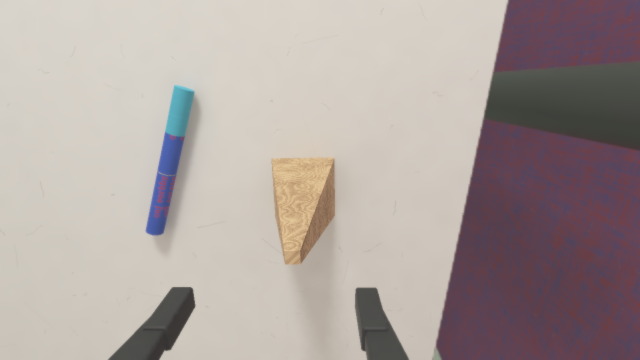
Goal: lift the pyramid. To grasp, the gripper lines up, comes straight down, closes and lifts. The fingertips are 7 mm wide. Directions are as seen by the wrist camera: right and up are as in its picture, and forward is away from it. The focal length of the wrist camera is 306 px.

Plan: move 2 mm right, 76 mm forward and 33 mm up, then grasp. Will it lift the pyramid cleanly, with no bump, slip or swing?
No.

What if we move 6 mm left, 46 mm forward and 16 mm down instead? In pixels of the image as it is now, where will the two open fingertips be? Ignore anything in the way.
[218, 293] and [333, 294]

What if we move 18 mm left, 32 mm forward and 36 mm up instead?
[184, 197] and [310, 197]
